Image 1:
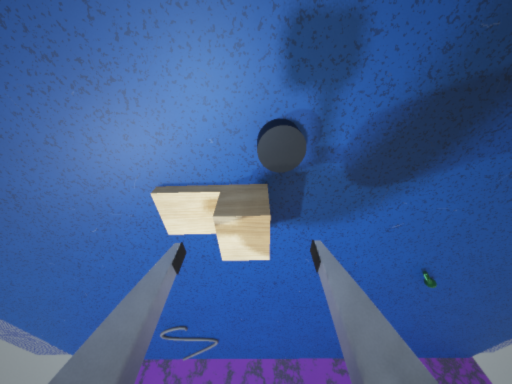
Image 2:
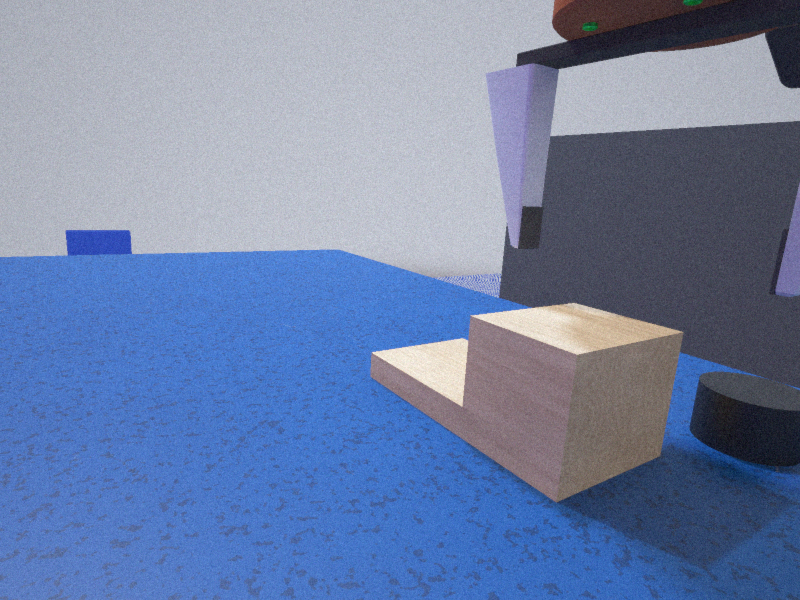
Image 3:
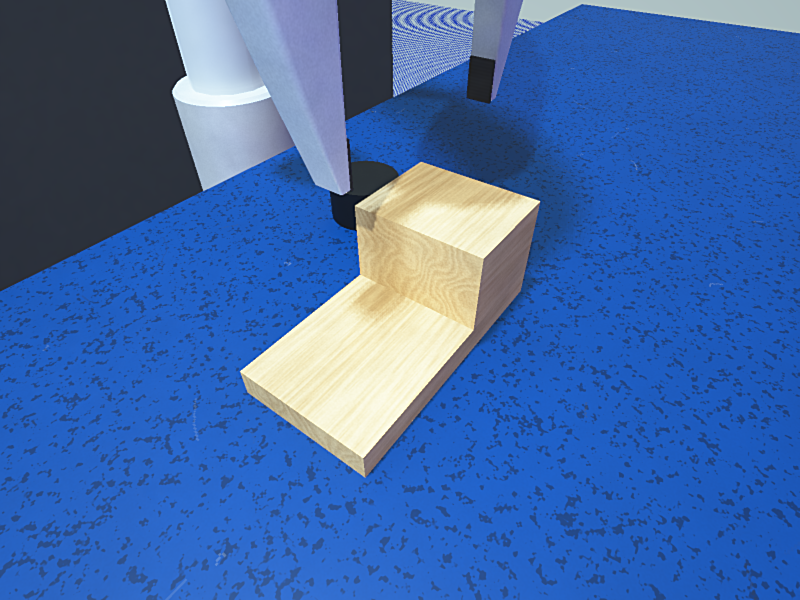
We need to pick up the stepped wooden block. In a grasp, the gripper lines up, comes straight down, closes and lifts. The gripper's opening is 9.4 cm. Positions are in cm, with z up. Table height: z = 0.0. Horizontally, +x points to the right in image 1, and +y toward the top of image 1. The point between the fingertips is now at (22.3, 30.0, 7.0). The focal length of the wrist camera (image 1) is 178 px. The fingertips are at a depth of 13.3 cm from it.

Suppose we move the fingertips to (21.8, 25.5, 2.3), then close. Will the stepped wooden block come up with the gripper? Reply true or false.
true
